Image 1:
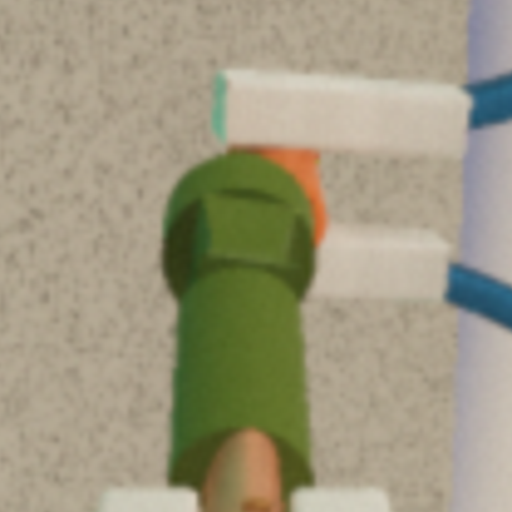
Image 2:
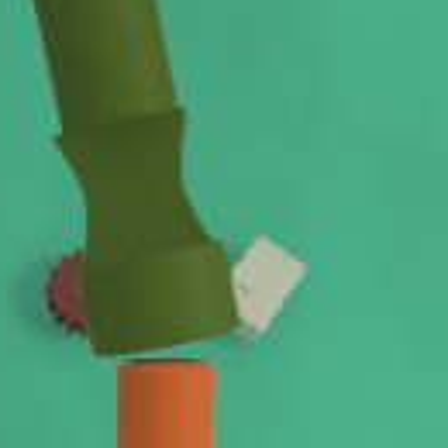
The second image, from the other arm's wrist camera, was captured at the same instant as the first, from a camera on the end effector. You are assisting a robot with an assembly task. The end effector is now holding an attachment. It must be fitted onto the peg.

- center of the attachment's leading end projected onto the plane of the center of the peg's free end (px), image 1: (238,218)
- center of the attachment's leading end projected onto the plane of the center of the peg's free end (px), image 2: (167,358)
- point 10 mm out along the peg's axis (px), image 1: (282,241)
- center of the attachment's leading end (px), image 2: (167,340)
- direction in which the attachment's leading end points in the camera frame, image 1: [-0.02, -0.56, 0.83]
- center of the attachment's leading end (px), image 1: (238,222)
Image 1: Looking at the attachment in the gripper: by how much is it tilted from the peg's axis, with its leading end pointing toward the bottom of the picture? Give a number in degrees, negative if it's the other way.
-13
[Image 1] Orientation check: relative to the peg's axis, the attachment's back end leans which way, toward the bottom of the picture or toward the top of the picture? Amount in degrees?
13 degrees down
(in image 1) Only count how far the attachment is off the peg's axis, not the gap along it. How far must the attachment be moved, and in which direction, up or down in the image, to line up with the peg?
0.7 mm down
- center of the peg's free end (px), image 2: (166,361)
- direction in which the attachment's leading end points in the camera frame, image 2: [0.21, 0.96, 0.19]
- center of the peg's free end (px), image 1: (280,224)
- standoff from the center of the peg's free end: 0.0022 m
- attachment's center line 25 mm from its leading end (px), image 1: (239,315)
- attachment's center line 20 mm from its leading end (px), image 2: (134,183)
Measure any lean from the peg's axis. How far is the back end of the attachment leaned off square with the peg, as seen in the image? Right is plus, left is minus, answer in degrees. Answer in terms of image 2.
-13°
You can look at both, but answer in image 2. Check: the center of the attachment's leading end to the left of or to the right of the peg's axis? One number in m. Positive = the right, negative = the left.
0.0001
